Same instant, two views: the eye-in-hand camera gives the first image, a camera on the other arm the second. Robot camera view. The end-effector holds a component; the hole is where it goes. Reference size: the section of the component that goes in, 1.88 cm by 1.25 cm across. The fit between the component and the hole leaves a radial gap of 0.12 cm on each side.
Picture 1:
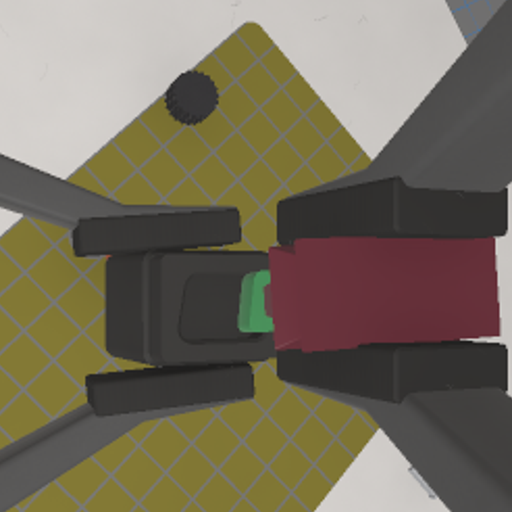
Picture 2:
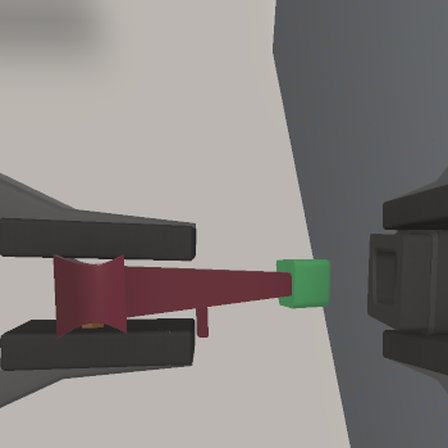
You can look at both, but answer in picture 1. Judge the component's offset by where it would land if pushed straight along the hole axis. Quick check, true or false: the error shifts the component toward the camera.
False
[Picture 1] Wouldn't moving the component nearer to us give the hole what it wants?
Yes
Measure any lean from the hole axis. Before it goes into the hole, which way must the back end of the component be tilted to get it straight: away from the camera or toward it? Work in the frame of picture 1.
The back end must be tilted 8° away from the camera.
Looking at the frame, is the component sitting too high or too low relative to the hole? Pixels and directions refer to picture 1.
Too high
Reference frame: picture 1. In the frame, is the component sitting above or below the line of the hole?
Above
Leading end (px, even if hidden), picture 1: (277, 301)
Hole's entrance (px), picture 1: (224, 307)
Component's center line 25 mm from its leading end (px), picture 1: (318, 297)
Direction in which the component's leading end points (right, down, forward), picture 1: [-0.32, 0.03, 0.95]
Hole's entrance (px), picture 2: (383, 278)
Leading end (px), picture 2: (319, 281)
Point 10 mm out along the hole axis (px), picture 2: (347, 277)
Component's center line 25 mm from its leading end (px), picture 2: (225, 285)
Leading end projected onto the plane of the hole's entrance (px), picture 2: (377, 282)
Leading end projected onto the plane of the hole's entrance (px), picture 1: (245, 300)
